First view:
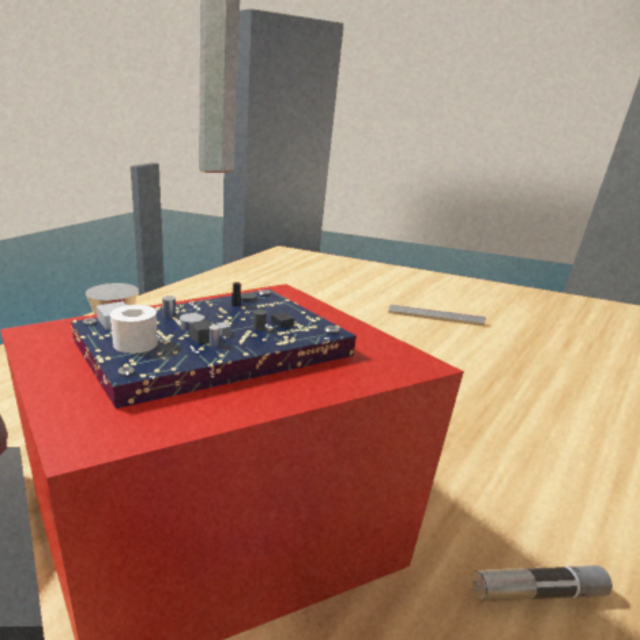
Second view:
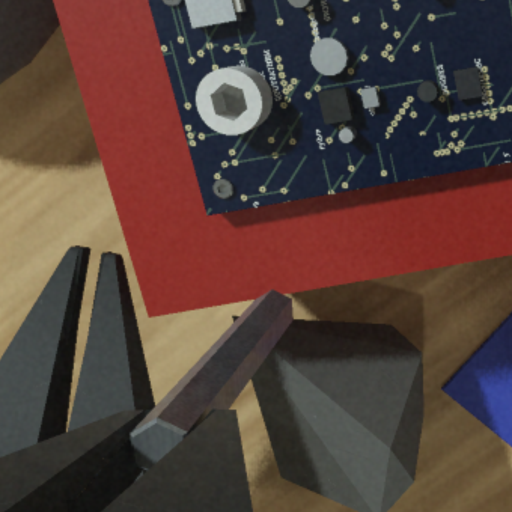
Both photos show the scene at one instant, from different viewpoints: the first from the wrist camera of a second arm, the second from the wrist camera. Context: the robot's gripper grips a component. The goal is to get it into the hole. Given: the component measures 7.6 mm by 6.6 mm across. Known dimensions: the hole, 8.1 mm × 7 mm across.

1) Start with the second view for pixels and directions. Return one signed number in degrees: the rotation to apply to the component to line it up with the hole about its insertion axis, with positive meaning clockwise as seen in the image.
-9.1
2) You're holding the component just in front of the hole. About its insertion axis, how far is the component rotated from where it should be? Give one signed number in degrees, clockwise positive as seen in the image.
+9.1°
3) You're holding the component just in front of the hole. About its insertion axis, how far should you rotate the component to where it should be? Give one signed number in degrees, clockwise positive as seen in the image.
-9.1°
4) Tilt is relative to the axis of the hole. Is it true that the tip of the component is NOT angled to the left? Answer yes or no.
no
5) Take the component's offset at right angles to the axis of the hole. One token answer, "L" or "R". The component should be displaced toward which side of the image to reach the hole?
L
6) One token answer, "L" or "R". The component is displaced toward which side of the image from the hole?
R
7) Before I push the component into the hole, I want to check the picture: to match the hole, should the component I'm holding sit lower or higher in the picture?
higher
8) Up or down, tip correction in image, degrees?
Up 2.7°
